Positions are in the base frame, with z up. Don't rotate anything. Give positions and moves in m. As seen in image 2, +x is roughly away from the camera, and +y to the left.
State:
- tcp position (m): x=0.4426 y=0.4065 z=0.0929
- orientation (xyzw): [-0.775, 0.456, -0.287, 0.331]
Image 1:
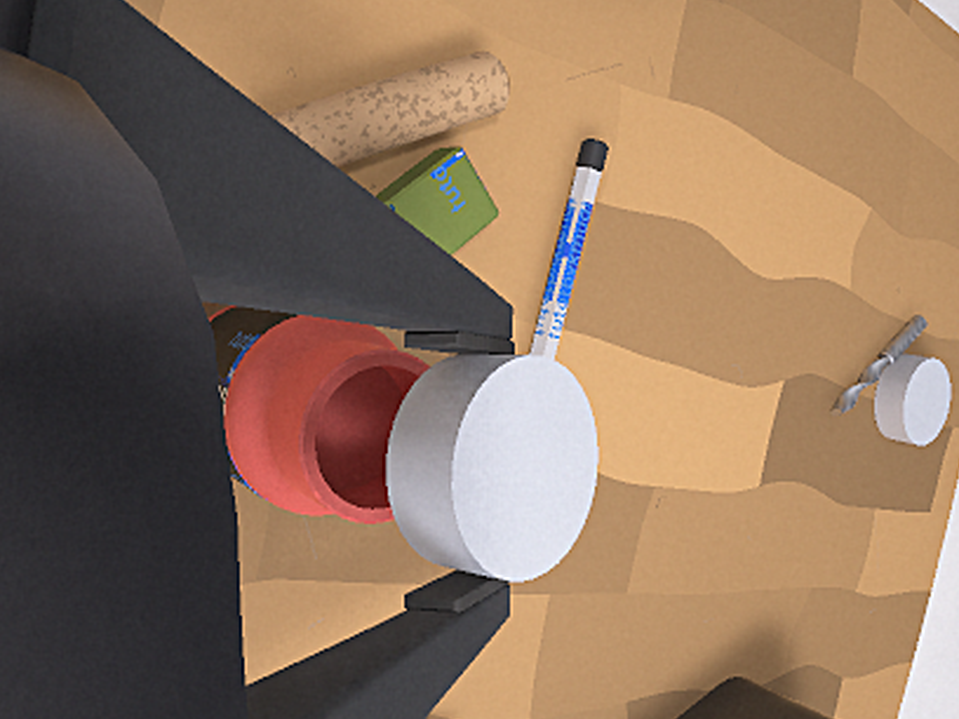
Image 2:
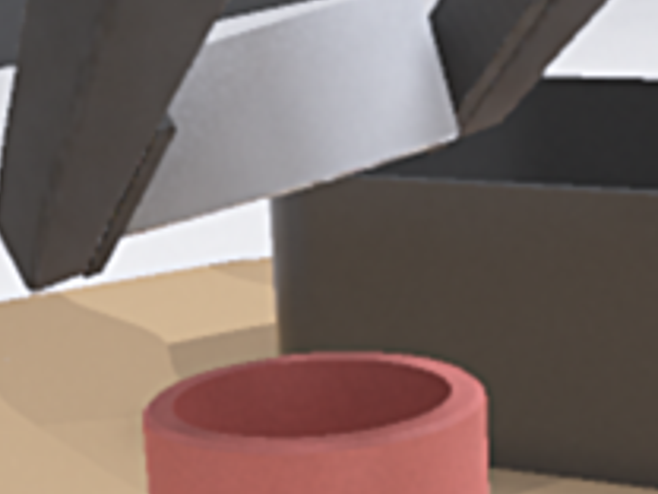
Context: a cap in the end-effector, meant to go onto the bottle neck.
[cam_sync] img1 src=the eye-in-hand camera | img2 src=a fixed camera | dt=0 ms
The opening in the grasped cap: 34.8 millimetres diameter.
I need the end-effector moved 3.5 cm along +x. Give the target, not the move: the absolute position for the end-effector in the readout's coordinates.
x=0.4776 y=0.4065 z=0.0929
